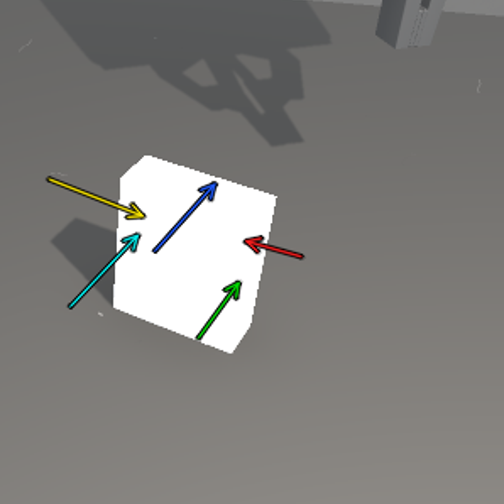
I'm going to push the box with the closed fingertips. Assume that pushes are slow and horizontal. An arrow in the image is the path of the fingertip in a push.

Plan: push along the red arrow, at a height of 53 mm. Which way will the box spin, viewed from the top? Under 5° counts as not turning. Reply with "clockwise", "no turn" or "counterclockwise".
no turn
